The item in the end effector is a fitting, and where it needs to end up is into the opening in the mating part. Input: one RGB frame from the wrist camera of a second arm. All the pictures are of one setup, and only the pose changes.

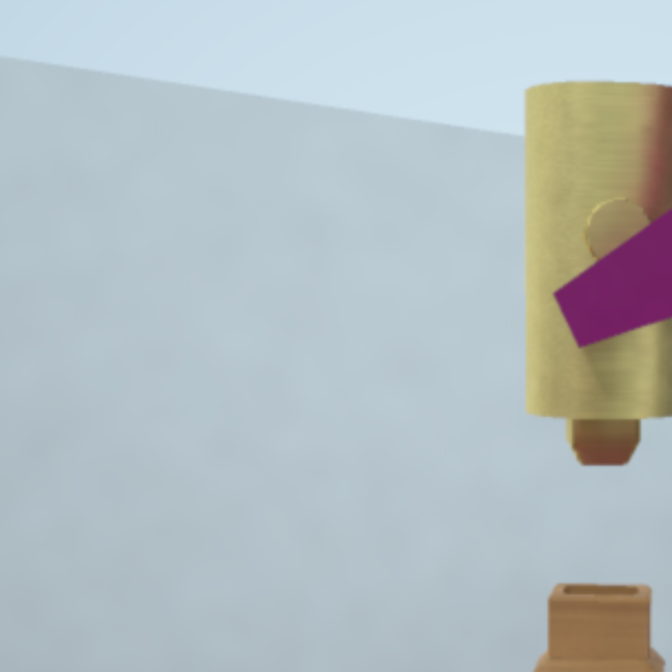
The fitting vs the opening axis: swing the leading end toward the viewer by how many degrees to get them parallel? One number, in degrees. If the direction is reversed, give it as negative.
4
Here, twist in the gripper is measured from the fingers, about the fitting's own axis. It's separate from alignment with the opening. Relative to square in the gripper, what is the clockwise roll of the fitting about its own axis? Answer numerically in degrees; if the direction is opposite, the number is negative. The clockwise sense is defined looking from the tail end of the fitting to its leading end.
-12

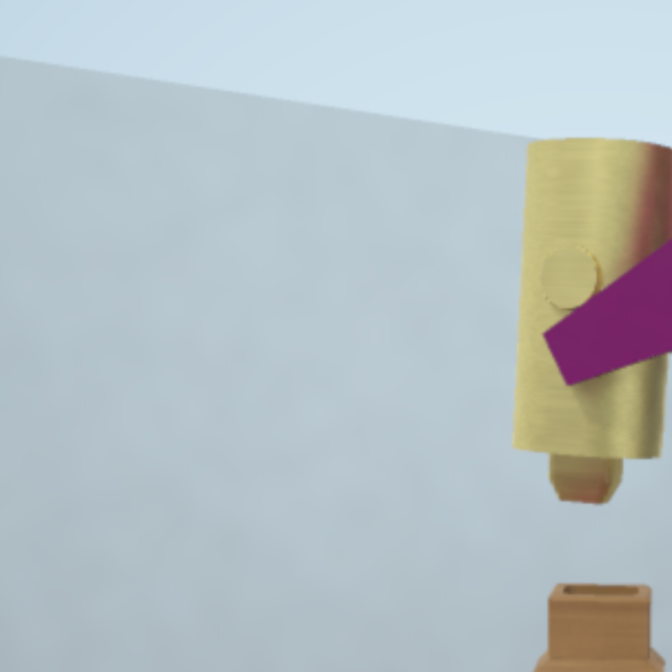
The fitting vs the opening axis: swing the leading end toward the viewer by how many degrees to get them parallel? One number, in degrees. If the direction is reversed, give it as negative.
0
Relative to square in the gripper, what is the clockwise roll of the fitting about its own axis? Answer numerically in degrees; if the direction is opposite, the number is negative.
17

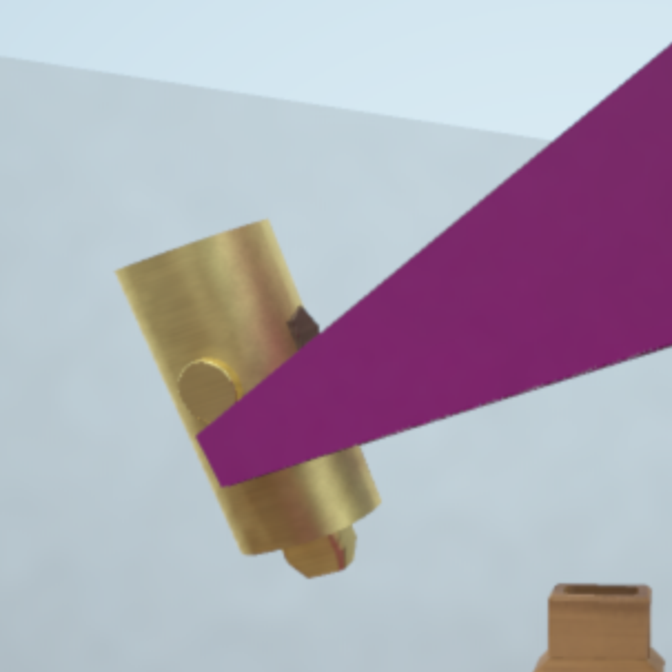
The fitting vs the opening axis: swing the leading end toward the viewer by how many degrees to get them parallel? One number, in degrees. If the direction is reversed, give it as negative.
8
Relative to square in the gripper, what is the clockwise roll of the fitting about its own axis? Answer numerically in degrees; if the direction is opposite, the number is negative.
13

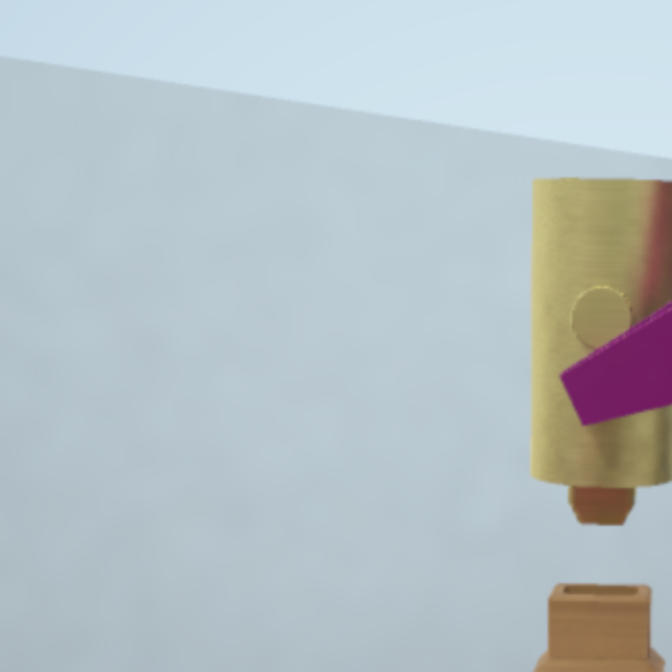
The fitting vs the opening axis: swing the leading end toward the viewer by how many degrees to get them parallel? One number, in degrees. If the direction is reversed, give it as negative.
6
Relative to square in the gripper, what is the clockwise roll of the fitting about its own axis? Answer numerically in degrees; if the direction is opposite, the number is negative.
2

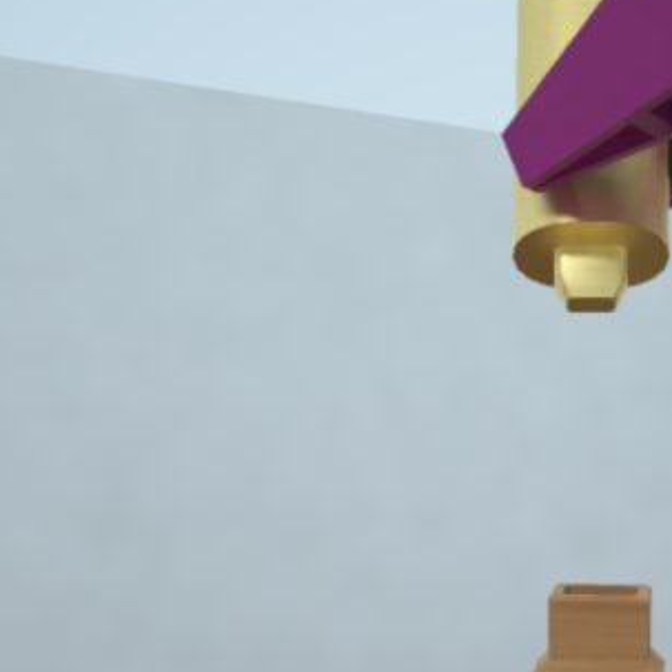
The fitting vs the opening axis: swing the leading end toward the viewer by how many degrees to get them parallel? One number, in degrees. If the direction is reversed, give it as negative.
-24
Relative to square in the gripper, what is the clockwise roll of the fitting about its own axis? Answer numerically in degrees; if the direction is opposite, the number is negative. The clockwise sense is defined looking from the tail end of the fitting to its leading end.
-24

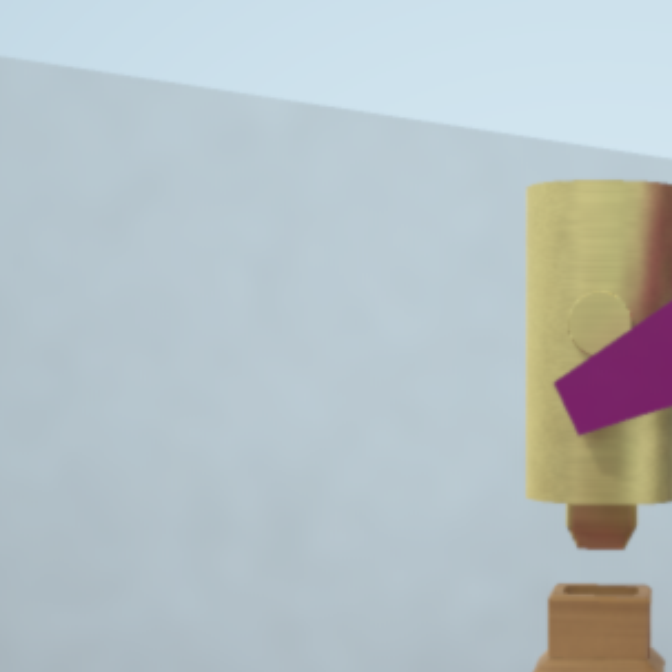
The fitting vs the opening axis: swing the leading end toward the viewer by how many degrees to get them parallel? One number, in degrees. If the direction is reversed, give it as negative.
0
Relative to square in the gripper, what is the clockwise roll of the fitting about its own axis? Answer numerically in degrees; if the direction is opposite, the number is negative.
0

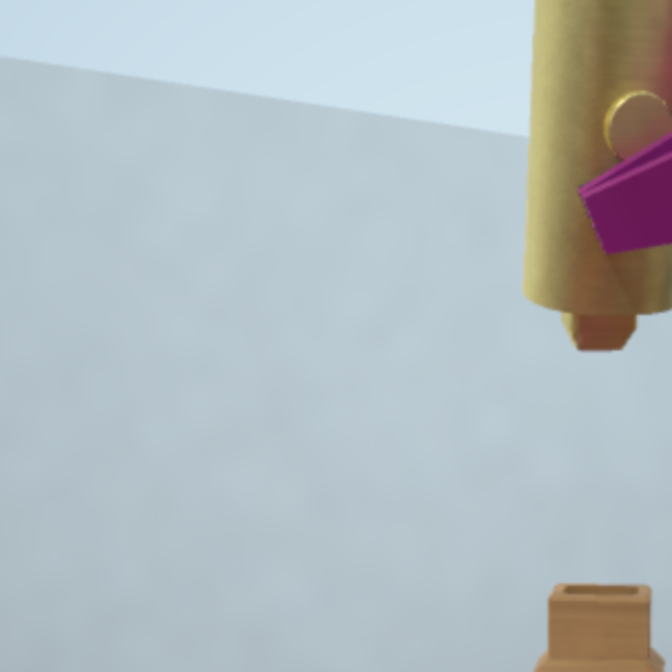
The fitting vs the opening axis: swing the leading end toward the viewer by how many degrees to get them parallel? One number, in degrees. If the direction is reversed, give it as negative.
18
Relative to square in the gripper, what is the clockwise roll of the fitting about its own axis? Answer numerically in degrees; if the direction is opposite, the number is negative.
-9
